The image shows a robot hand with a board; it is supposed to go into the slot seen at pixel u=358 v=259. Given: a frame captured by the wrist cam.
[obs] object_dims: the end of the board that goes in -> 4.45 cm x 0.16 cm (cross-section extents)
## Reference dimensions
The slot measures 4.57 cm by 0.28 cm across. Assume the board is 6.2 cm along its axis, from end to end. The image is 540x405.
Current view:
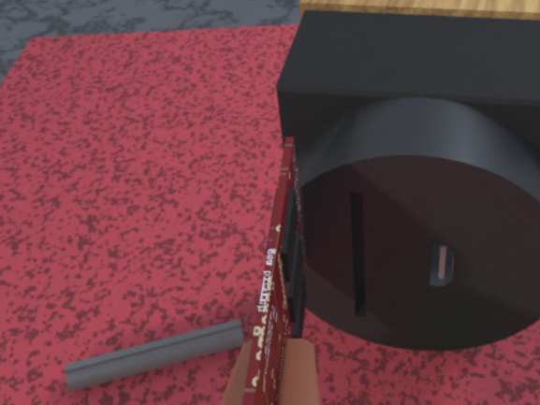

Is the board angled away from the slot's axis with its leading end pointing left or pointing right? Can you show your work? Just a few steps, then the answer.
Leading end at (297, 207)
30 mm back along its center line: (280, 336)
If it were straight, that would be at (264, 329)
The difference has a component of 16.7 px right
At about 5.39 px/mm, that's 16.7 / 5.39 = 3.1 mm
Its tail end leans asin(3.1 / 30) = 6° that way, so its leading end points left
=> left
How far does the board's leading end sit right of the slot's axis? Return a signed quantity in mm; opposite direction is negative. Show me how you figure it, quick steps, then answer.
Leading end at (297, 207), slot at (358, 259)
Gap along the axis ≈ 2.8 mm
Pushed straight in, it lands at (299, 198)
Its miss has a component of 69.6 px left
Scale that way ≈ 4.26 px/mm
Offset = 69.6 / 4.26 = 16.3 mm
=> -16.3
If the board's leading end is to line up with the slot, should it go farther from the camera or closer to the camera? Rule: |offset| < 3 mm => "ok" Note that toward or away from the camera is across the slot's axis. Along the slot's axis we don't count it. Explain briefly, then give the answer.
Leading end at (297, 207), slot at (358, 259)
Gap along the axis ≈ 2.8 mm
Pushed straight in, it lands at (299, 198)
Its miss has a component of 48.6 px closer to the camera
Scale that way ≈ 2.85 px/mm
Offset = 48.6 / 2.85 = 17.1 mm
=> farther
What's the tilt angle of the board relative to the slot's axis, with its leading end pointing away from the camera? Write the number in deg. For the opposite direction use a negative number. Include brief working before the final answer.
Leading end at (297, 207)
30 mm back along its center line: (280, 336)
If it were straight, that would be at (264, 329)
The difference has a component of 4.7 px farther from the camera
At about 3.08 px/mm, that's 4.7 / 3.08 = 1.5 mm
Its tail end leans asin(1.5 / 30) = 3° that way, so its leading end points closer to the camera
=> -3
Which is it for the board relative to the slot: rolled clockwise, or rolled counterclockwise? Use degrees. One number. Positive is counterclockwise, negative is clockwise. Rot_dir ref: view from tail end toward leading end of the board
-1
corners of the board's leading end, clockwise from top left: (286, 137), (293, 137), (307, 265), (300, 265)
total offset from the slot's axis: 23.6 mm
